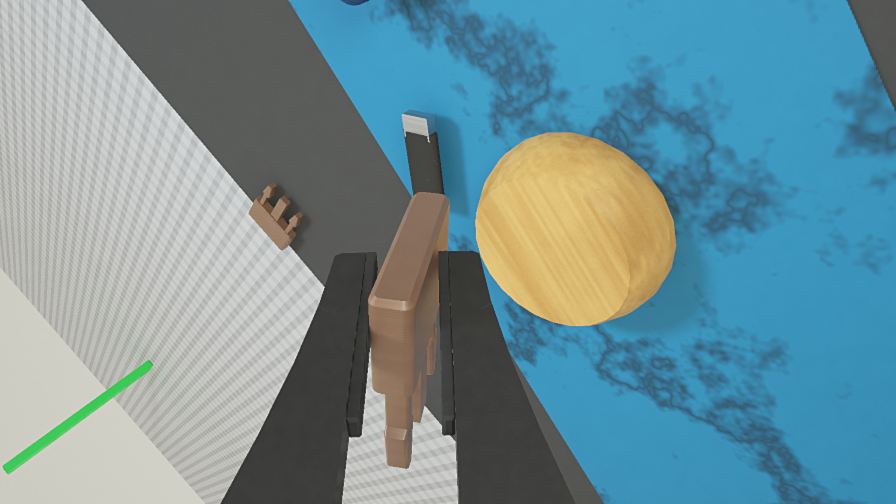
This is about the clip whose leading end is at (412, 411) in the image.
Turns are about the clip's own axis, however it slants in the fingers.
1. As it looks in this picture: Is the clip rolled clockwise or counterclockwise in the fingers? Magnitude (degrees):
11° clockwise
